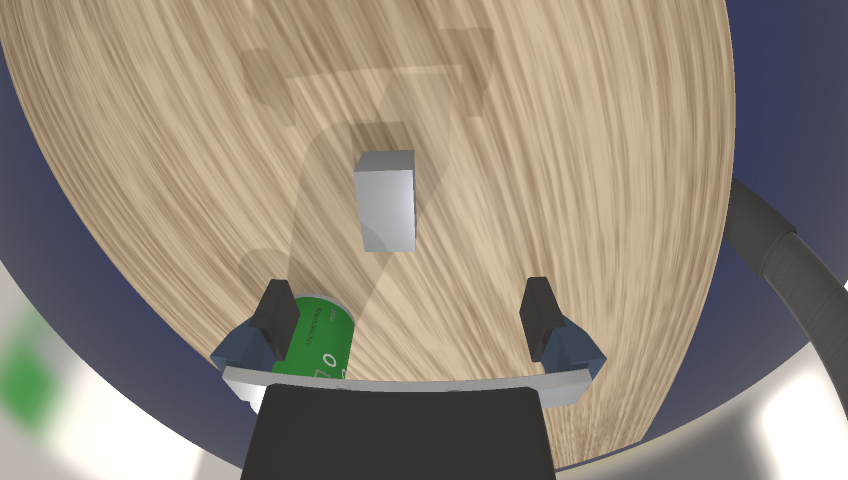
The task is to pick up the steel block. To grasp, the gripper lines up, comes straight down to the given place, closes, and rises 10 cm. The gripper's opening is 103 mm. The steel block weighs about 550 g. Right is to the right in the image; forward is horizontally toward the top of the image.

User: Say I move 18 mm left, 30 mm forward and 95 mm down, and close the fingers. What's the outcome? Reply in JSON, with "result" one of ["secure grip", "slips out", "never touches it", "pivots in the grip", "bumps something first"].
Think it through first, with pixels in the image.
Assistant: Open fingertips: (306, 160) and (465, 153)
Their height above the table: 14 mm
Way in: clear.
The fingers overlap it by 21 mm from their tips.
Width at the pads: 34 mm
Once gripped, the pads press on it head-on.
Weight: about 550 g
Center of mass: (388, 200), 27 mm horizontally from the middle of where it's gripped
The pads can hold that.
Answer: {"result": "secure grip"}

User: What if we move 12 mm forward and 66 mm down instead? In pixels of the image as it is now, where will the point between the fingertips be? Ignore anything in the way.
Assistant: (410, 202)

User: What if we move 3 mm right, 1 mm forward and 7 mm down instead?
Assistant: (413, 287)

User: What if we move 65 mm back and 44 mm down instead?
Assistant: (412, 320)

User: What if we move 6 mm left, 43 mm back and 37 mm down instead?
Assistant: (400, 305)
